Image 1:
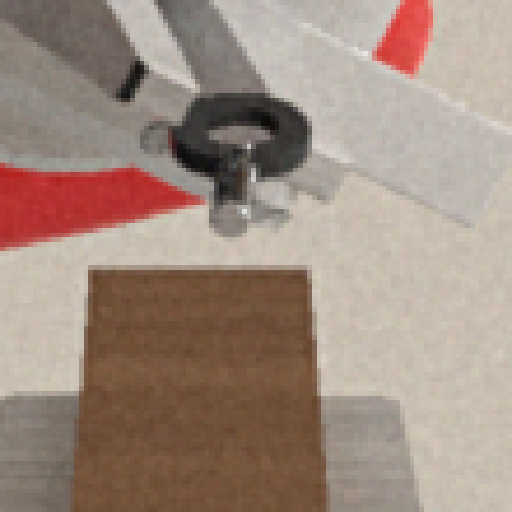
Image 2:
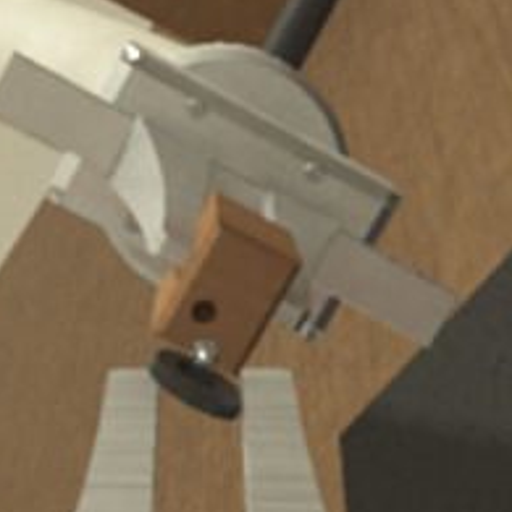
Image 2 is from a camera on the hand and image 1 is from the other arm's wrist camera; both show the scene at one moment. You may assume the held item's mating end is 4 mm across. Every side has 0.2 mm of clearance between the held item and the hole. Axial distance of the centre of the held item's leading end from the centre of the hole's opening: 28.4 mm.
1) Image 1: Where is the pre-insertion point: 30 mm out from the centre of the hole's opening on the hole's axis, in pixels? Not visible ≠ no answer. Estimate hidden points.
x=223, y=221
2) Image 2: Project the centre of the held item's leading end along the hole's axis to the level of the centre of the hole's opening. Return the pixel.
x=204, y=306
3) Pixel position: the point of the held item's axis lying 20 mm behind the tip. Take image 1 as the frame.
x=241, y=119
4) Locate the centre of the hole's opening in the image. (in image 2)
x=204, y=312
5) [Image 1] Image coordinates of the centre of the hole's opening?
x=227, y=416
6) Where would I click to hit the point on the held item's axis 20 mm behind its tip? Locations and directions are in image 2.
x=195, y=390
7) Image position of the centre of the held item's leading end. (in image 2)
x=205, y=352
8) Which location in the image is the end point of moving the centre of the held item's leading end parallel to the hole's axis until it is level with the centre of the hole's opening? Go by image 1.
x=234, y=407
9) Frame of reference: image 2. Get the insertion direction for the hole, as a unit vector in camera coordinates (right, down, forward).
[0.01, -0.14, 0.99]
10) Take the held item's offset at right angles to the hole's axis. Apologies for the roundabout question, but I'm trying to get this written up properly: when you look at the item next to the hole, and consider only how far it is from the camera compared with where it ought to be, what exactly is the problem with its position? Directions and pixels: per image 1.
It's too close to the camera
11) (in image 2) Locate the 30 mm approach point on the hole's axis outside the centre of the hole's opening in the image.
x=205, y=362
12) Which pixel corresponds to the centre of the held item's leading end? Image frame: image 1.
x=229, y=222
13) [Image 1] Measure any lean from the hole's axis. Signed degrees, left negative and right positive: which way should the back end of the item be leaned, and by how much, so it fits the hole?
-4°
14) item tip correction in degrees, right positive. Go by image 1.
4
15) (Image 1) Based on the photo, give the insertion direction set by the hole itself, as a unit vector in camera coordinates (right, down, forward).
[0.01, 0.47, -0.88]
